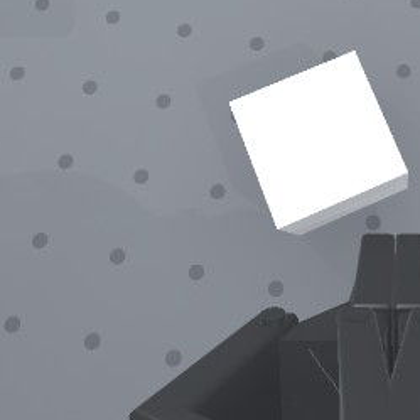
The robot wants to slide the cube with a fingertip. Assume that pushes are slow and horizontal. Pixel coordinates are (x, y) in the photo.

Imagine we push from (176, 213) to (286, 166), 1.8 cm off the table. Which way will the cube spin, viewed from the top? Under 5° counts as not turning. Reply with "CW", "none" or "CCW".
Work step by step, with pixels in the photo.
In the photo, it goes mostly right.
The center of mass is at (325, 148).
The push's line passes through the center of mass.
Pushing right, through the center of mass, slides it with almost no turn.
Answer: none
